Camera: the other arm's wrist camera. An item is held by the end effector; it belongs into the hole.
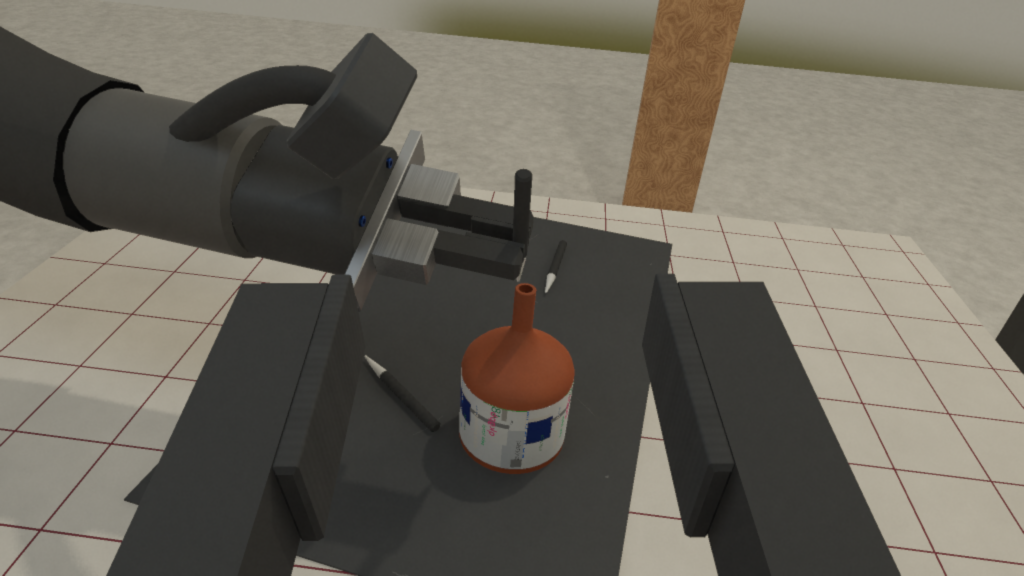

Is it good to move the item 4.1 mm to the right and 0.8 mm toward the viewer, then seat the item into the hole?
No. Swing the item's top 24° away from the viewer, pivoting on its tip. Then make that move, and slide it straight in.
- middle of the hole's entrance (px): (525,288)
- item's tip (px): (518,280)
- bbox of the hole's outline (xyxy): [518, 284, 532, 292]
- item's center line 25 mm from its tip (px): (519,251)
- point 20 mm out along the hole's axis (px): (529,253)
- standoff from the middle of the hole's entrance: 3.8 mm
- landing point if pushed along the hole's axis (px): (517,287)
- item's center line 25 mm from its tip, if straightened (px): (522,236)
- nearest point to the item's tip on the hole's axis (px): (526,282)
